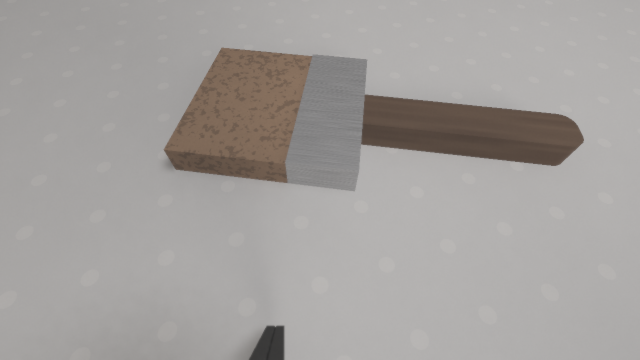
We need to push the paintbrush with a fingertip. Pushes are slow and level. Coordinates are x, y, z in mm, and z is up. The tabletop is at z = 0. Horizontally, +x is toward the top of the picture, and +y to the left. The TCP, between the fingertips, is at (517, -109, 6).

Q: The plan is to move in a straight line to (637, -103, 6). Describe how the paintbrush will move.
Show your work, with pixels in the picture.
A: The push goes from (276, 338) to (283, 68).
In the picture, it goes mostly up.
The center of mass is at (336, 116).
The push's line passes left of the center of mass.
Pushing up, left of the center of mass, turns it clockwise.
Answer: It slides, and turns clockwise by about 40° (seen from above).
